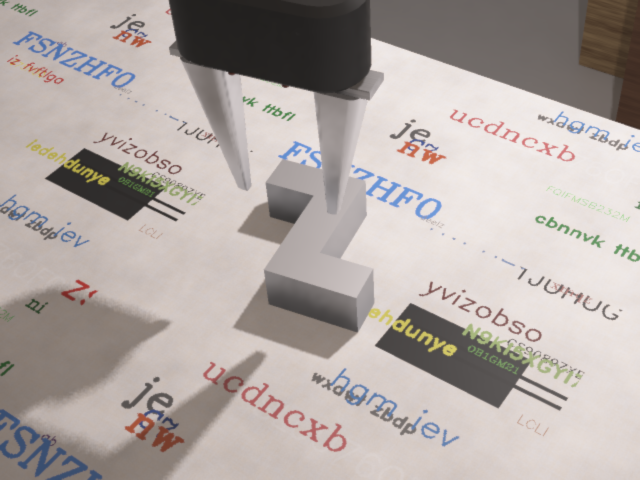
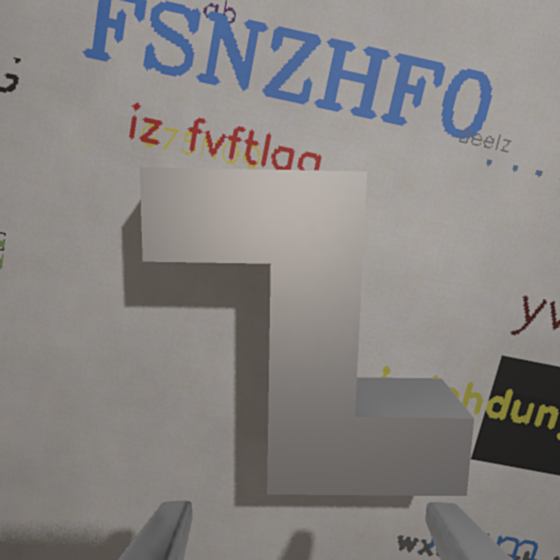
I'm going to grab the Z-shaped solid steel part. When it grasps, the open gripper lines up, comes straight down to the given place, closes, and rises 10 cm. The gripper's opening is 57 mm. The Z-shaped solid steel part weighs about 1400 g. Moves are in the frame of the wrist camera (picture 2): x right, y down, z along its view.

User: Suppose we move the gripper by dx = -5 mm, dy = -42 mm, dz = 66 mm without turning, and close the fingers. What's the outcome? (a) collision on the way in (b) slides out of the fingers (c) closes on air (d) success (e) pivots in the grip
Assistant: d
